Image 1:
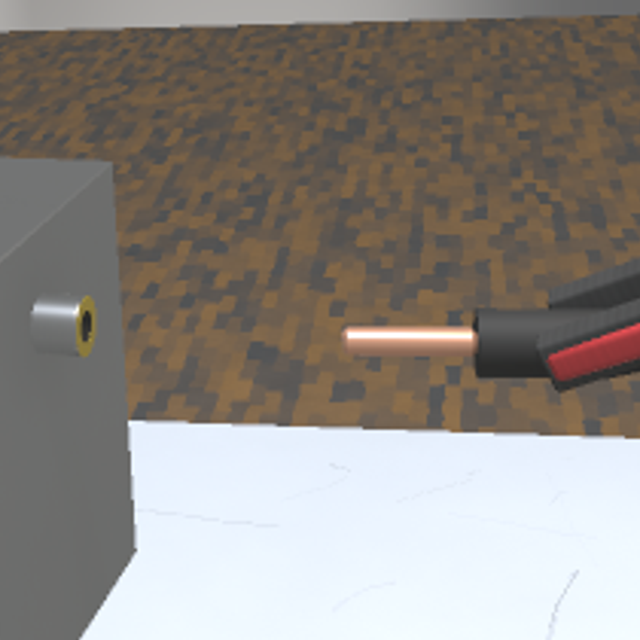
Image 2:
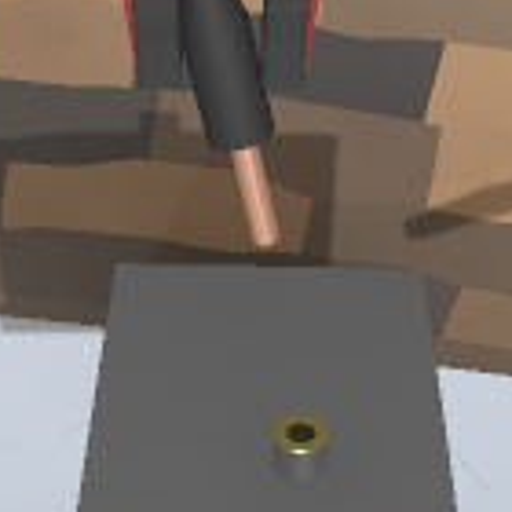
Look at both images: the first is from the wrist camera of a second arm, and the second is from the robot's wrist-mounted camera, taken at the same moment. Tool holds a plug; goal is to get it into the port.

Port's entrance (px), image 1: (86, 326)
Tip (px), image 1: (343, 341)
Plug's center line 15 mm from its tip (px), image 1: (453, 342)
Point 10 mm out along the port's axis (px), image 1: (152, 331)
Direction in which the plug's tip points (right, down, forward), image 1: [-0.98, 0.01, 0.19]
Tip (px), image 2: (266, 240)
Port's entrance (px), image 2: (301, 432)
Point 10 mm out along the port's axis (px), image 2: (303, 386)
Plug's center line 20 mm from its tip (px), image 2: (237, 121)
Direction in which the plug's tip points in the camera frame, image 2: [0.22, 0.71, 0.67]
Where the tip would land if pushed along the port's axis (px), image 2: (261, 423)
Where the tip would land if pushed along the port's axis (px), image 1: (101, 323)
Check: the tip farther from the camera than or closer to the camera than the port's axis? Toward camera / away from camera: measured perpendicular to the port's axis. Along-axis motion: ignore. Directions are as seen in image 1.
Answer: Farther
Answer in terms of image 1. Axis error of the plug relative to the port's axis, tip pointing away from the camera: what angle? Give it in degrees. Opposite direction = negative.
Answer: -12
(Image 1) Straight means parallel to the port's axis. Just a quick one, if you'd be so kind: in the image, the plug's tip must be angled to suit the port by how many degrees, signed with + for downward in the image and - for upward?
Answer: -4°
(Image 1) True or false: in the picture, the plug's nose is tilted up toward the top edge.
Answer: False
